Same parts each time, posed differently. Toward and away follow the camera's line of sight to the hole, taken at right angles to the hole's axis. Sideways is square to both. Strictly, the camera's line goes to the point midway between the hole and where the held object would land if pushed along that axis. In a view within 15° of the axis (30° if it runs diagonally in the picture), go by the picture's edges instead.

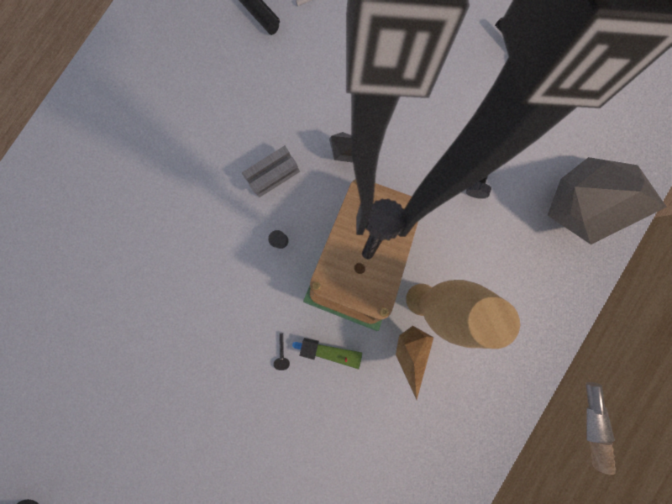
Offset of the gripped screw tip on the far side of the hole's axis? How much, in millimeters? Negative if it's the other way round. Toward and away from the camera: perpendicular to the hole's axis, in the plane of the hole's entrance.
2.5
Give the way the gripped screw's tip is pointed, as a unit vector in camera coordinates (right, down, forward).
[-0.05, 0.34, 0.94]

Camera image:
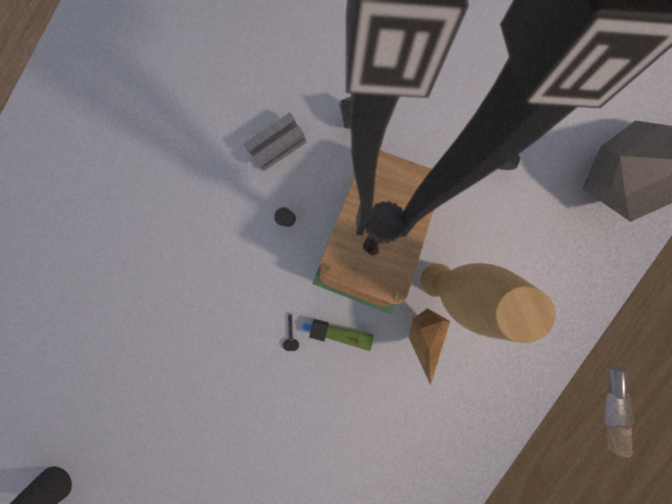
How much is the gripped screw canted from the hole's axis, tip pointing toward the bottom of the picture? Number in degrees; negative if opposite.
-1.4
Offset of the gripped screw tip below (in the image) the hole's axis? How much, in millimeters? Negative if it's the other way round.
-0.1
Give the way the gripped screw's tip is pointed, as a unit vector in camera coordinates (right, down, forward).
[-0.03, 0.22, 0.98]

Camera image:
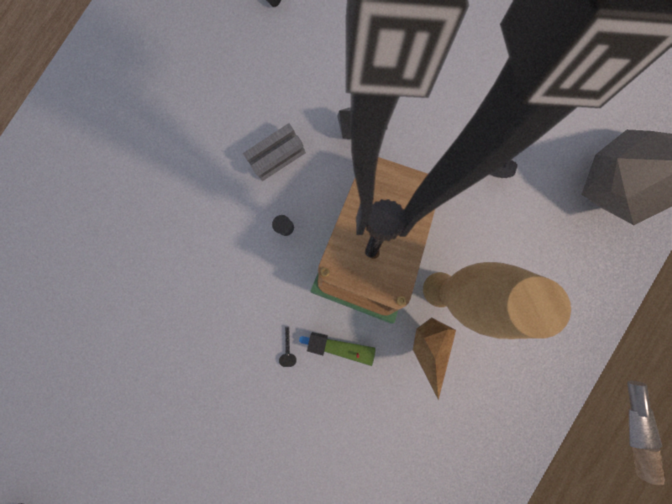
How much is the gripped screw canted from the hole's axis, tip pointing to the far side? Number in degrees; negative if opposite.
2.8
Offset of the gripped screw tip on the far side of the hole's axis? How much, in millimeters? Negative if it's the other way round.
-0.9
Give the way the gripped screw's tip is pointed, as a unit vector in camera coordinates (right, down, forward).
[-0.01, 0.31, 0.95]

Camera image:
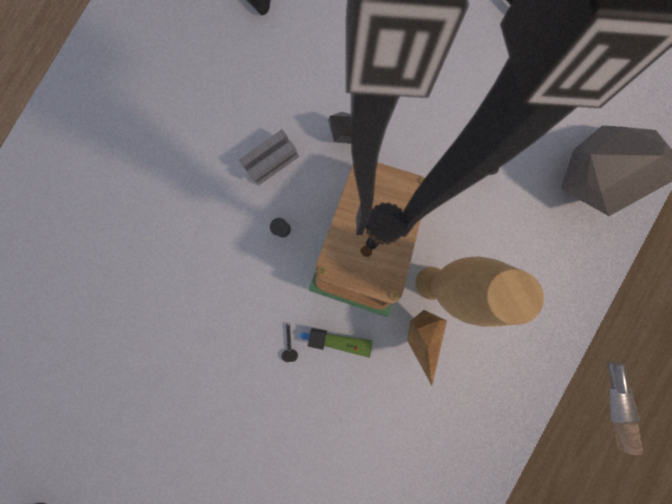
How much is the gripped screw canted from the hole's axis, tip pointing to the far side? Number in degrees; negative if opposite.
10.2
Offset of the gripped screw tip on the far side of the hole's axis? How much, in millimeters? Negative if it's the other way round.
1.4
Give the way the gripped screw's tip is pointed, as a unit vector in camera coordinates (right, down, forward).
[0.01, 0.16, 0.99]

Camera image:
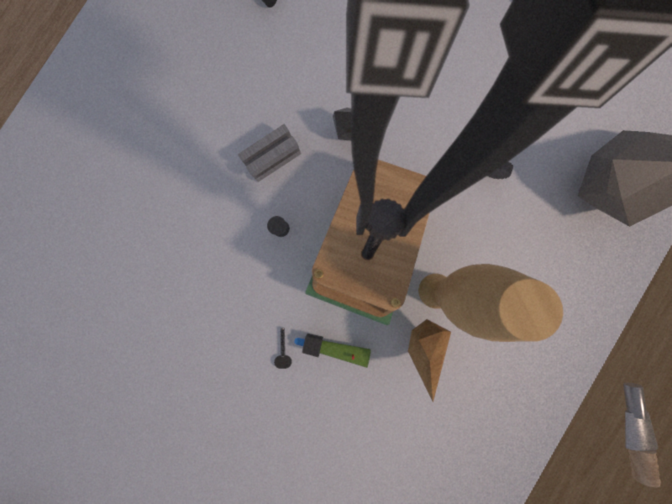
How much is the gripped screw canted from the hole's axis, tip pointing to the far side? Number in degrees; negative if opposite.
0.0
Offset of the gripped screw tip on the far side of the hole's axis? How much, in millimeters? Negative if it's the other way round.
0.0
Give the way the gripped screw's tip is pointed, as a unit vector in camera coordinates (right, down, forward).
[-0.05, 0.34, 0.94]

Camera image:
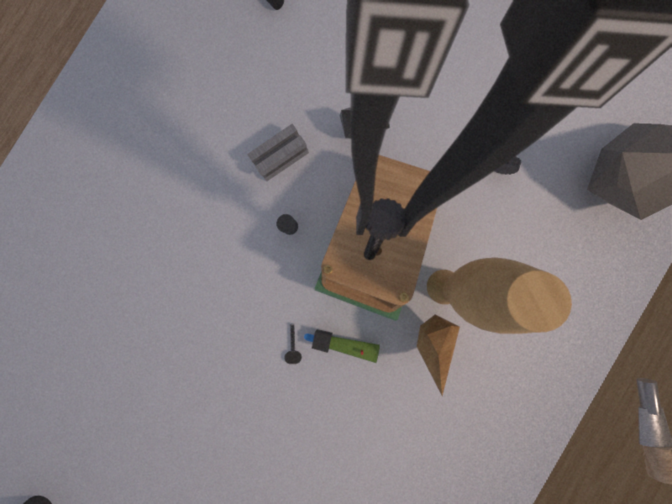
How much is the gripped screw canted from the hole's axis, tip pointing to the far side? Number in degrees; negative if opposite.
-0.8
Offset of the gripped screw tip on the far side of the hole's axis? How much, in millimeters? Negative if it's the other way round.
-5.7
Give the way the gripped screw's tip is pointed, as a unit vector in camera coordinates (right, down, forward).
[-0.03, 0.35, 0.94]

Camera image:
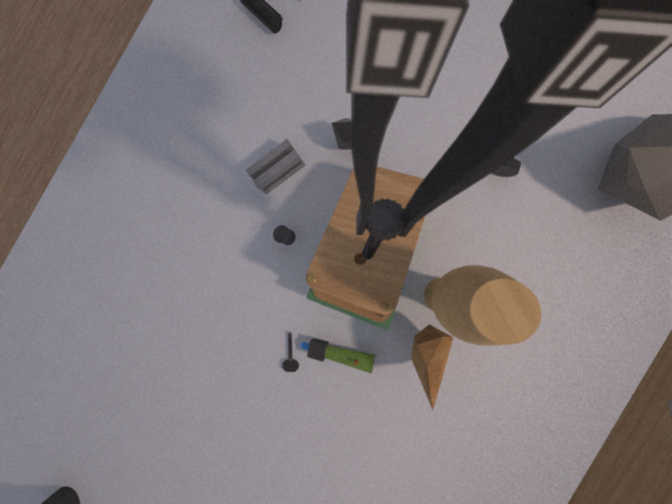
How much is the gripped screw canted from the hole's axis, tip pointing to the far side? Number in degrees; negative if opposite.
1.0
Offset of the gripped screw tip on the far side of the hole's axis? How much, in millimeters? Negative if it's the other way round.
2.3
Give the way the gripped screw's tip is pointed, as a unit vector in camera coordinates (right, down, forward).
[-0.05, 0.34, 0.94]

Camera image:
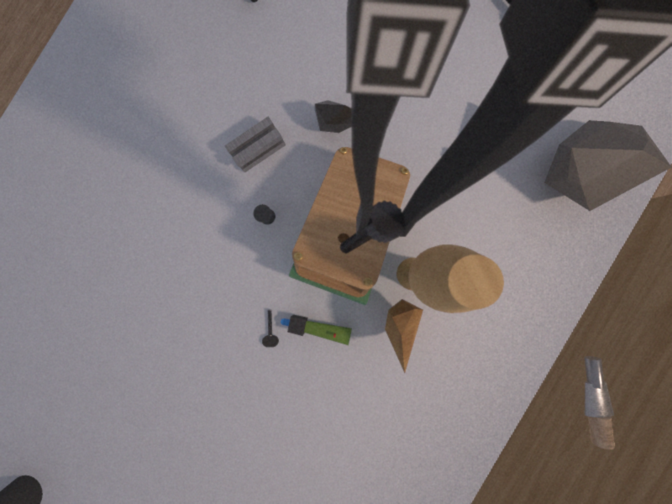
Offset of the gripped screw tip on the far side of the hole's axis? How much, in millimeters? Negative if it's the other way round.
-11.5
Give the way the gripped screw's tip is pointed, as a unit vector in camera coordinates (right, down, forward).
[-0.34, 0.24, 0.91]
